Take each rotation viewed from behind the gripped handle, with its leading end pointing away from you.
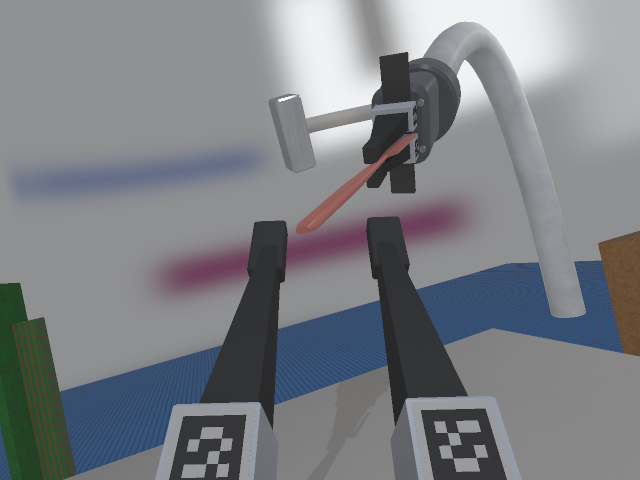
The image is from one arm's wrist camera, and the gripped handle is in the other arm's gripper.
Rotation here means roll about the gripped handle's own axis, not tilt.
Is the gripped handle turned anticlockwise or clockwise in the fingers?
Clockwise
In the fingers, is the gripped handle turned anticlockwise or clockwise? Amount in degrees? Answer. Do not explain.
Clockwise, 19 degrees
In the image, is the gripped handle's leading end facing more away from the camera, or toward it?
Toward
